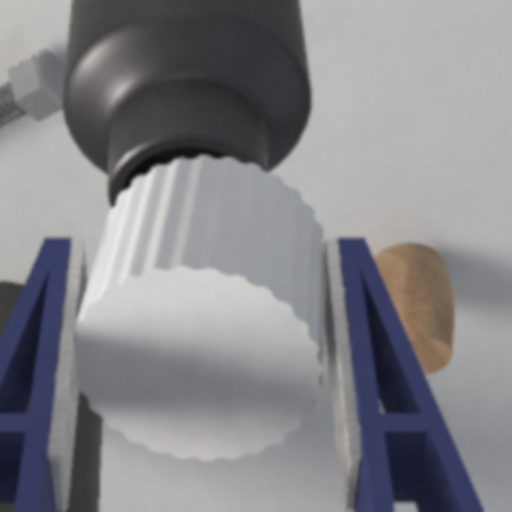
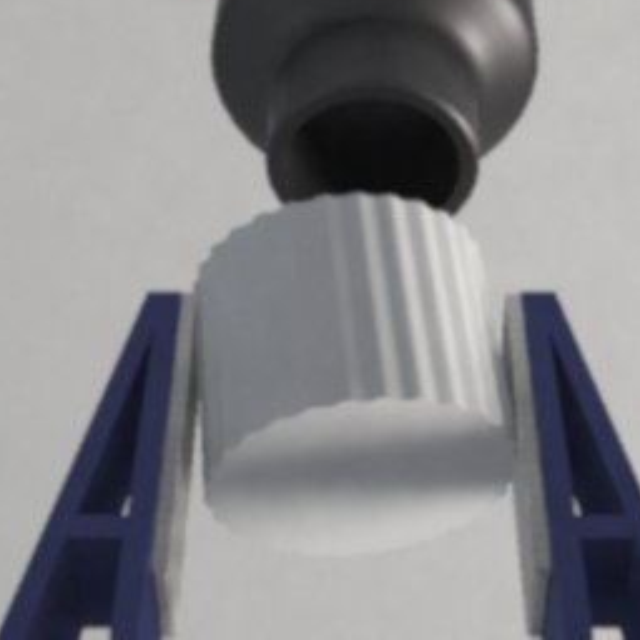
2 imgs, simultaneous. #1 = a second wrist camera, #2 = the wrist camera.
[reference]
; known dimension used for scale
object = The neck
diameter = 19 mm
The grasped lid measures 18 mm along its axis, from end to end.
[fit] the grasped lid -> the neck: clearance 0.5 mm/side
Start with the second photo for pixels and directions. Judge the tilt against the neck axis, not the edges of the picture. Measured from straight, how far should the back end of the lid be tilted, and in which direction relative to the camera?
11°, toward the camera
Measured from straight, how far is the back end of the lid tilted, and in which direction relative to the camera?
11°, away from the camera
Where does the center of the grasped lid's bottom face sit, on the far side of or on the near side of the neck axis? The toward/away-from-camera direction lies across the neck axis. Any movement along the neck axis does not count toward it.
far side
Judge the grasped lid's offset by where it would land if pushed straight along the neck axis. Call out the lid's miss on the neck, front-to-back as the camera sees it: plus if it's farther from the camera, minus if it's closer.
+3.1 mm
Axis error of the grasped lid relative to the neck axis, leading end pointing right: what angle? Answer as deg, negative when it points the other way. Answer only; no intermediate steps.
-8
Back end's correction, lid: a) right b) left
b
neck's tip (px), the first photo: [188, 195]
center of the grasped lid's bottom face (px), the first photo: [214, 250]
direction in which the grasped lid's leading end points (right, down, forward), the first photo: [0.11, -0.46, 0.88]
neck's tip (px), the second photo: [372, 168]
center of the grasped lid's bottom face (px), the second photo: [338, 282]
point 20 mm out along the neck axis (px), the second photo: [369, 333]
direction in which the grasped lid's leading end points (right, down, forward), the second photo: [-0.11, -0.72, 0.68]
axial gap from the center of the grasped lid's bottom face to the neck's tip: 11.2 mm
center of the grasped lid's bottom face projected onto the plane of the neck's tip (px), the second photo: [341, 194]
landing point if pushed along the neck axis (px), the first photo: [212, 175]
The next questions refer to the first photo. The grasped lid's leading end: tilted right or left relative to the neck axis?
right
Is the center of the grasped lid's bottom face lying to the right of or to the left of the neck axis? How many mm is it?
right, 2.7 mm
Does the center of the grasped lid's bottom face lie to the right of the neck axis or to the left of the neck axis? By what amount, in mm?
right, 2.7 mm
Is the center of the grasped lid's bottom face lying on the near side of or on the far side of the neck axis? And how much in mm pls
near side, 3.0 mm
